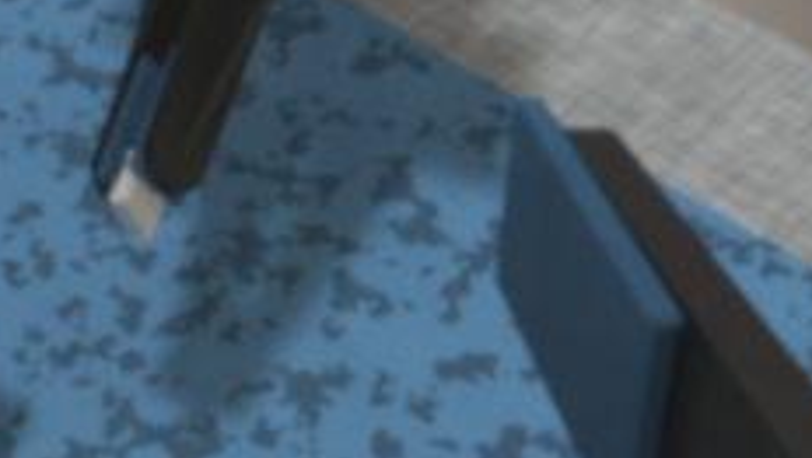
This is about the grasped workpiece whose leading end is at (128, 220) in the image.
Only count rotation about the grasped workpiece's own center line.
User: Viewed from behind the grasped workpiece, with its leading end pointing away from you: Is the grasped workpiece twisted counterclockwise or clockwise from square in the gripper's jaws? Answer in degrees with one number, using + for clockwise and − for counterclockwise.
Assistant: -16
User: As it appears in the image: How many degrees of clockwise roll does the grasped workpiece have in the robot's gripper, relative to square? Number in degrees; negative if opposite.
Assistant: 16
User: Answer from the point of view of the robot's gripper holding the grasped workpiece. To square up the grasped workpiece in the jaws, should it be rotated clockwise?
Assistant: yes
